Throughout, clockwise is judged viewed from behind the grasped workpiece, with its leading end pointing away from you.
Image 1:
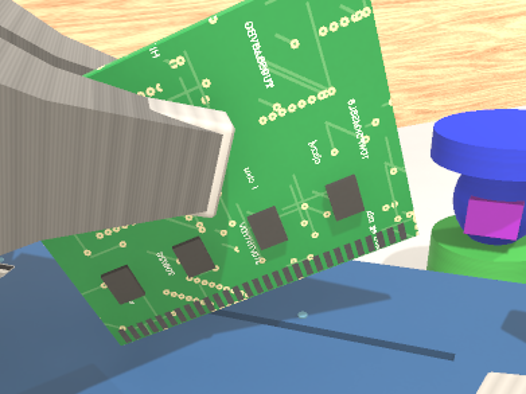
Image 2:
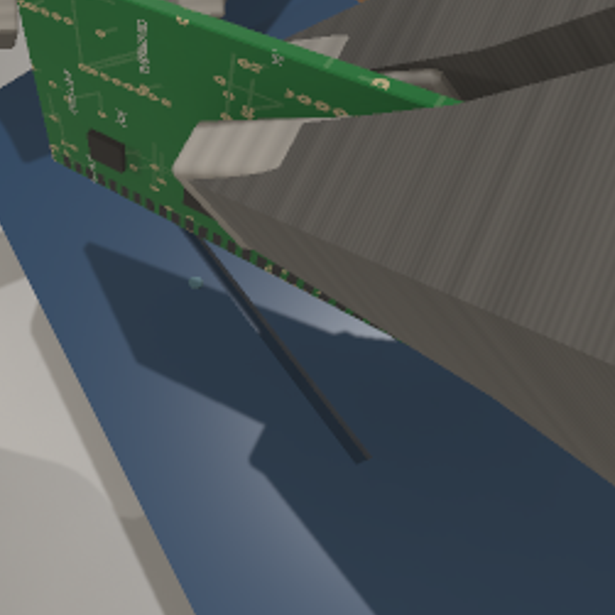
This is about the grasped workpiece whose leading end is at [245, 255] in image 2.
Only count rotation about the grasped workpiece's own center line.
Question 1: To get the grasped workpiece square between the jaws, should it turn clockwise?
No

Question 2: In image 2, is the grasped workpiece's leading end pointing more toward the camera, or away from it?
Away

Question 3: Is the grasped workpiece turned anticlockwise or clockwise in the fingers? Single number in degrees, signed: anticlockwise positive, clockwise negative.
-5.6
